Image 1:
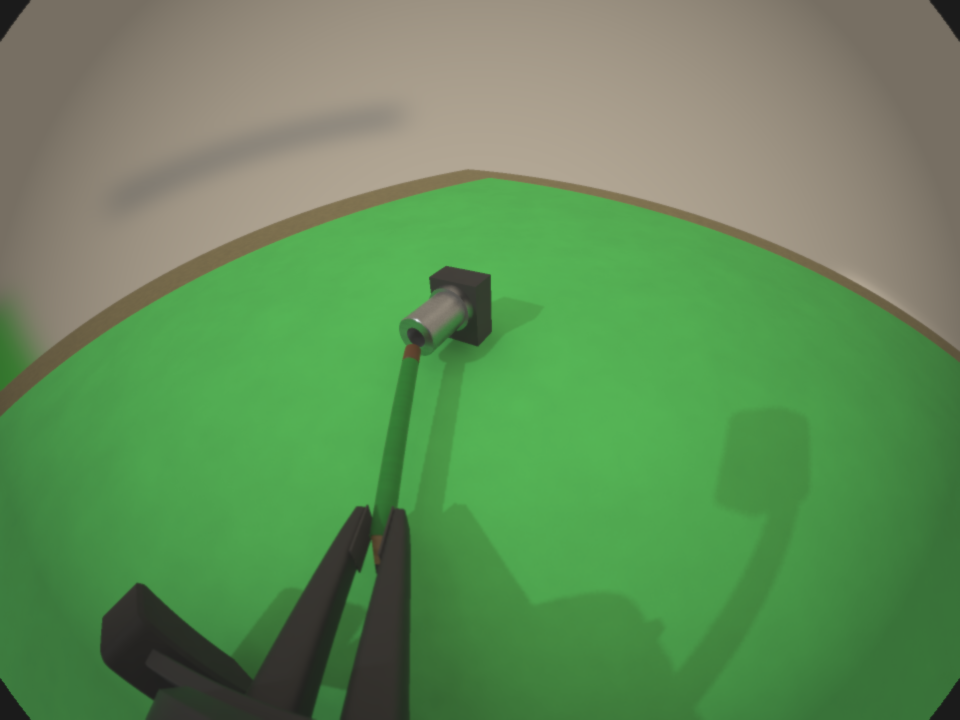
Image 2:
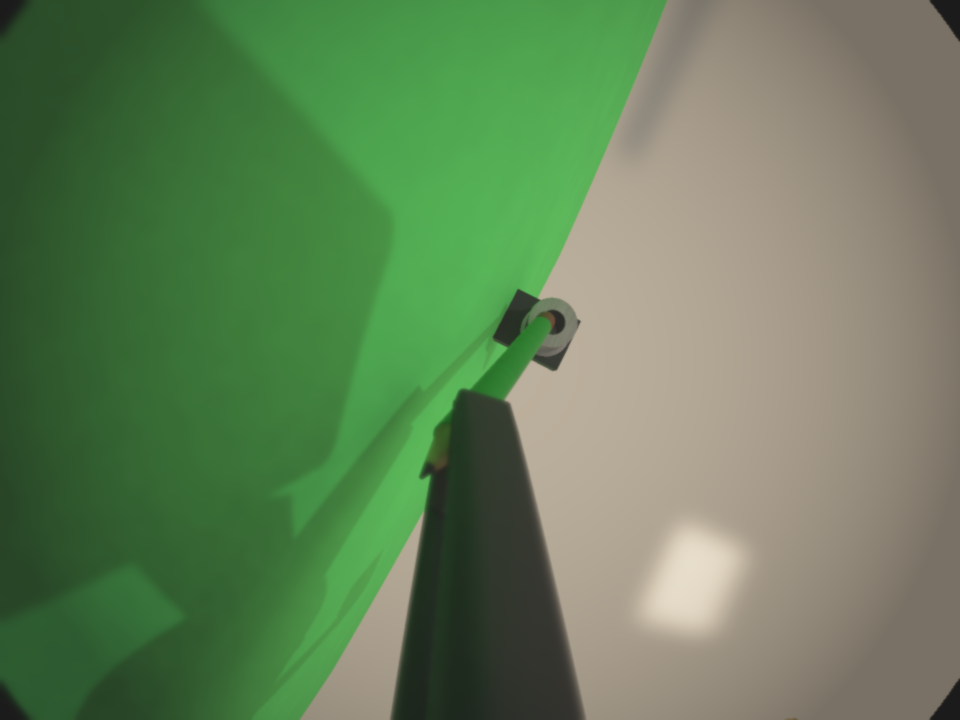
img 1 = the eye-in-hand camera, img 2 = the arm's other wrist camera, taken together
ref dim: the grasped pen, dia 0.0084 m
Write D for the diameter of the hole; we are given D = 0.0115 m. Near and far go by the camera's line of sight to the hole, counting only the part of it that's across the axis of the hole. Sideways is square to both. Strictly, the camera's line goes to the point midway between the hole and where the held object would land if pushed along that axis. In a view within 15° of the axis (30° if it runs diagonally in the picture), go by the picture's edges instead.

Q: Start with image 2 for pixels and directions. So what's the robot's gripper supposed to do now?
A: Swing the grasped pen's rear end 17 degrees right and 23 degrees up in the image, pivoting on its leading end. Move the grasped pen 3.7 mm right. Then push it straight in.
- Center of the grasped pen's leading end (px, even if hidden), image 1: (413, 348)
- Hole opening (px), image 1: (415, 337)
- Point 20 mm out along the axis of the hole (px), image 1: (390, 359)
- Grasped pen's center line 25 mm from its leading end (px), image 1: (406, 385)
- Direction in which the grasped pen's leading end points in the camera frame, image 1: [0.00, -0.68, 0.73]
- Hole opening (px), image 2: (552, 322)
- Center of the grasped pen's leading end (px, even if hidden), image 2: (546, 320)
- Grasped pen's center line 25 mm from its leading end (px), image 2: (533, 336)
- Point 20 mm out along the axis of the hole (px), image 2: (559, 313)
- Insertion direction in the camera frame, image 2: [0.07, 0.06, 1.00]
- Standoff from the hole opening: 5.1 mm
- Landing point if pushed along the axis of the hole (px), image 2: (544, 322)
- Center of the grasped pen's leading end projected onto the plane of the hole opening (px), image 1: (419, 343)
